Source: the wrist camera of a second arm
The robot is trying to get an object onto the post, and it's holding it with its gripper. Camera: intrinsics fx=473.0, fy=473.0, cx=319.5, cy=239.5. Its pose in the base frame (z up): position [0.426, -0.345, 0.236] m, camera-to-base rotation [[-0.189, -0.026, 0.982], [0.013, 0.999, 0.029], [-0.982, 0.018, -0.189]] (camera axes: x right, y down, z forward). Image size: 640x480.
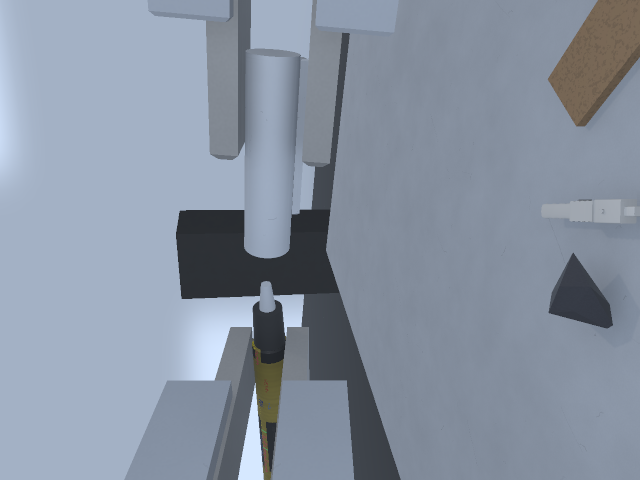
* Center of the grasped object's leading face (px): [266, 247]
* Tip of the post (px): [265, 284]
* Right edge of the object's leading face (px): [289, 247]
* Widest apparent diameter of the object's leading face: 45 px
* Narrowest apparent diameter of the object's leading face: 22 px
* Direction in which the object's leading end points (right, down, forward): [-0.08, 0.88, 0.47]
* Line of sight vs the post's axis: 56.6°
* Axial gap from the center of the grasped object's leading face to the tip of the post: 9.7 mm
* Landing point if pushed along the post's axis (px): [268, 273]
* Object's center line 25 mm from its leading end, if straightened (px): [262, 172]

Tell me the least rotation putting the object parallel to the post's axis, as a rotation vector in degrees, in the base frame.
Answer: [-4, 2, 1]

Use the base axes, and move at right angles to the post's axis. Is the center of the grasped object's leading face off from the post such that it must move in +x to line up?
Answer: No

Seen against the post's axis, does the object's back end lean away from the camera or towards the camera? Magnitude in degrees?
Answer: 0.7° towards

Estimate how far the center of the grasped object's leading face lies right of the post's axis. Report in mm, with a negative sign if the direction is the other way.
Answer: 1.0

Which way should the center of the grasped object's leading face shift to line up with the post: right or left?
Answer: Left

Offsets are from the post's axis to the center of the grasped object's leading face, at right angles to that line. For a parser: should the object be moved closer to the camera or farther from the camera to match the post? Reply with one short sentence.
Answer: It should be moved closer to the camera.

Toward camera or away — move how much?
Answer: 6.2 mm toward the camera.

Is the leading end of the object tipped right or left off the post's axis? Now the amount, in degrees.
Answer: 4.6° left

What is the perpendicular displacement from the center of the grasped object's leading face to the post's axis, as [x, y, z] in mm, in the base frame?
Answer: [-5.4, 2.8, 1.3]
